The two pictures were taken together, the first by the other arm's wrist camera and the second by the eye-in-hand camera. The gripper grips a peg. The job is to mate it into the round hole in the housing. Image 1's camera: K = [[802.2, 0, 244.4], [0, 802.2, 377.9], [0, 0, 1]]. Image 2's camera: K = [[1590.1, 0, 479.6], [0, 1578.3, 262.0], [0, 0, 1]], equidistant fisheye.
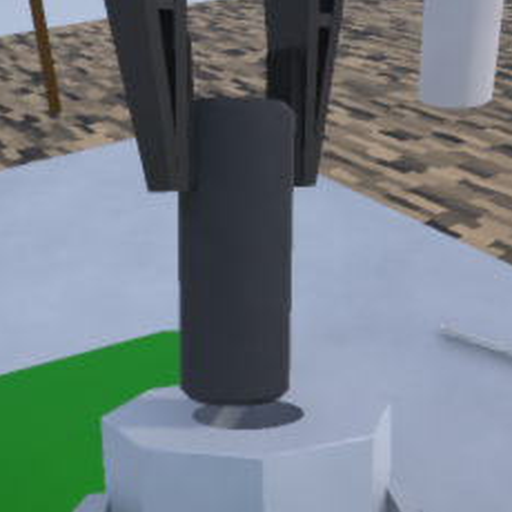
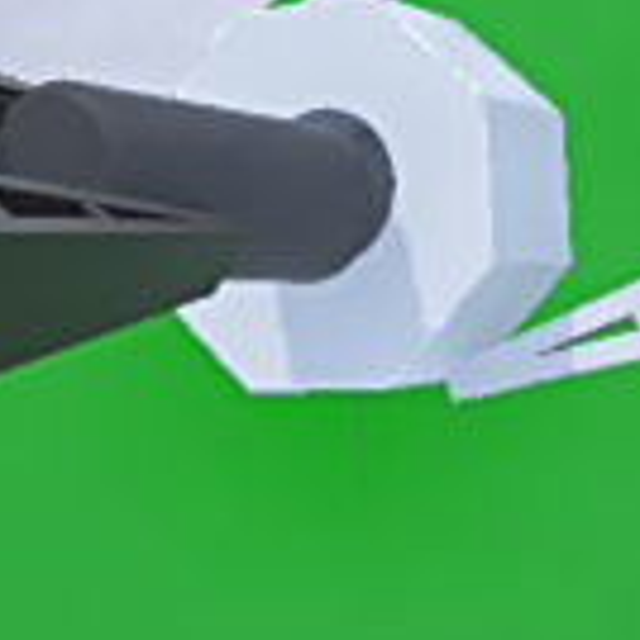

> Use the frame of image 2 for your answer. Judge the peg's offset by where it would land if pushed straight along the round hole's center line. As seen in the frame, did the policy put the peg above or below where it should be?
Below
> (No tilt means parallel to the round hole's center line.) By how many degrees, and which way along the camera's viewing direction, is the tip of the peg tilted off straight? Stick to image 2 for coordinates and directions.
2° toward the camera
